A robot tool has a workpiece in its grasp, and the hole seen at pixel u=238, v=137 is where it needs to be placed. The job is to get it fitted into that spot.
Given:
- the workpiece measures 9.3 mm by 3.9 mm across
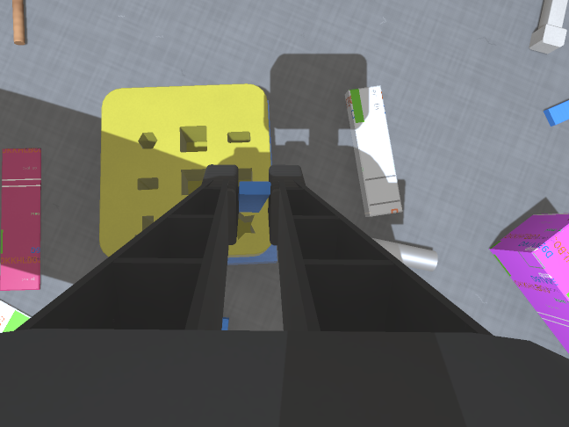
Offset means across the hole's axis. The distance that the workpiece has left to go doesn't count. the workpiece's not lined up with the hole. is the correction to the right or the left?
to the left
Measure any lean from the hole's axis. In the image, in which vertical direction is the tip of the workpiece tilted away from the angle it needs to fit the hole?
Up
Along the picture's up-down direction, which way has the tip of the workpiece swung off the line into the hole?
Upward
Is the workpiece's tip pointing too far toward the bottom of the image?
No
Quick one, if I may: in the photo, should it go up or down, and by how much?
Up, 34.1 mm
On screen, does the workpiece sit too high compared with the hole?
No
